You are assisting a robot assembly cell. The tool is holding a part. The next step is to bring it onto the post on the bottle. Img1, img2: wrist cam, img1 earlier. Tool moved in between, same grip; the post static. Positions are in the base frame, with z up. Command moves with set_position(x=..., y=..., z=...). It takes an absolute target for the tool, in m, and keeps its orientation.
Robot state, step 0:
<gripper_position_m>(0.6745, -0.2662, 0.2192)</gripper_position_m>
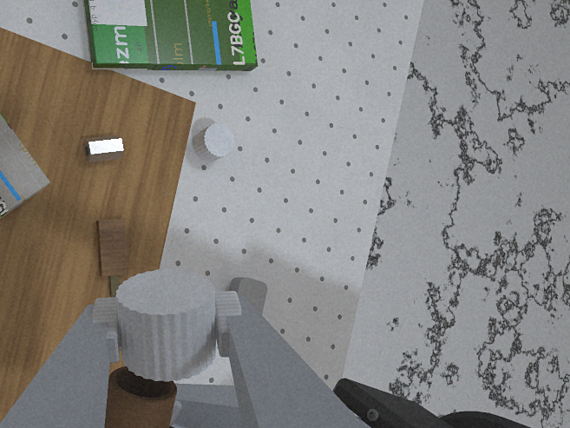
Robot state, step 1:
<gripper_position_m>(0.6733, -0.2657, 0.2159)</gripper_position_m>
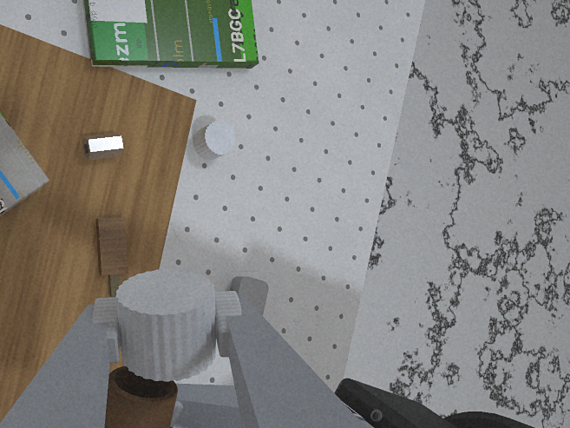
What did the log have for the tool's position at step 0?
(0.6745, -0.2662, 0.2192)
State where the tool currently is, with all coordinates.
(0.6733, -0.2657, 0.2159)
